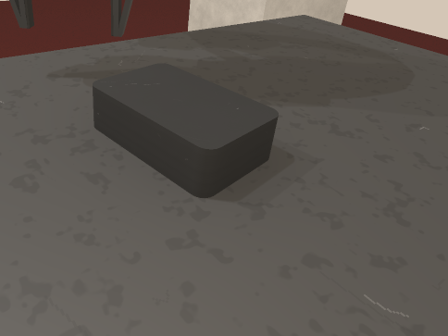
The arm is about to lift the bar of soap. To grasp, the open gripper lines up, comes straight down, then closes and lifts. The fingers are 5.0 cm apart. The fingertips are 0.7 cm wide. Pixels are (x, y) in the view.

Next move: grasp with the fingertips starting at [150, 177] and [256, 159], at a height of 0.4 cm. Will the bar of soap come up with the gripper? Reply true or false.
false
